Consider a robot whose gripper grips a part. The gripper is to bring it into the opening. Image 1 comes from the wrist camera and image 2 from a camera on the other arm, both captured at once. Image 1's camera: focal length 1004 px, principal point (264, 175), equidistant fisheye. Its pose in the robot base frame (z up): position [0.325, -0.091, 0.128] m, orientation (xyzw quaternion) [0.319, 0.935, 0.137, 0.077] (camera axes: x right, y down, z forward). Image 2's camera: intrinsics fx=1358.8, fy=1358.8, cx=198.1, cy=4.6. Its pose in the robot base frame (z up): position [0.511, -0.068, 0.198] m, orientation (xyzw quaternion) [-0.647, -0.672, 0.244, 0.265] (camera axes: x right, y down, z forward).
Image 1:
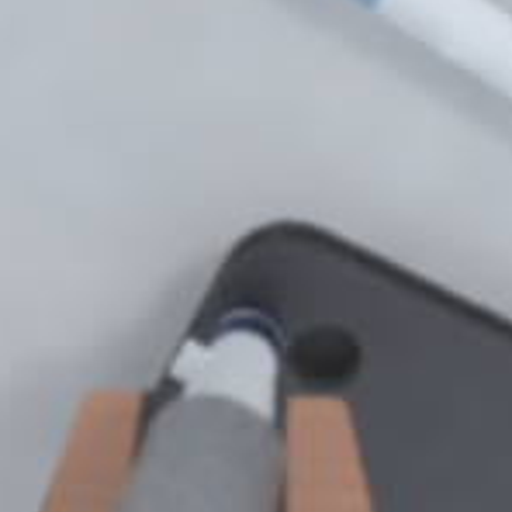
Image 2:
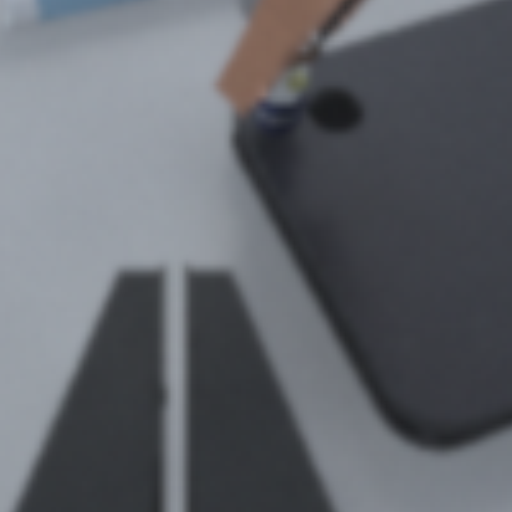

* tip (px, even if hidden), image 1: (251, 328)
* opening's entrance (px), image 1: (324, 359)
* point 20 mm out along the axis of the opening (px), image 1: (323, 440)
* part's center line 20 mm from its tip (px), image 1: (228, 406)
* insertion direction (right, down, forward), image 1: [0.06, -0.31, 0.95]
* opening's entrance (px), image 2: (334, 110)
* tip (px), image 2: (277, 115)
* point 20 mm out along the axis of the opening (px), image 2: (348, 35)
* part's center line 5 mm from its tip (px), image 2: (278, 98)
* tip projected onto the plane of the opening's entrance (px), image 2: (276, 125)
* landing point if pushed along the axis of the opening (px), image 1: (253, 318)
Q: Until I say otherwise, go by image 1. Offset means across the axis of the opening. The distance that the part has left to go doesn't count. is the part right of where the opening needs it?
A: no
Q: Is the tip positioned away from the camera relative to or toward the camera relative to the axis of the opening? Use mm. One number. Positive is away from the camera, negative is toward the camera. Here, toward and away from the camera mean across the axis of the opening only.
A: -5.3
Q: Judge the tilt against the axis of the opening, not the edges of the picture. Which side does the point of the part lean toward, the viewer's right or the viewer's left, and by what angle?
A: The viewer's right, 4°
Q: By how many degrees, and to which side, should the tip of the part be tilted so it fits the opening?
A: 4° to the left
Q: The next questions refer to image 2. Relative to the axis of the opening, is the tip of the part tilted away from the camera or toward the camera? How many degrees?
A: 3° away
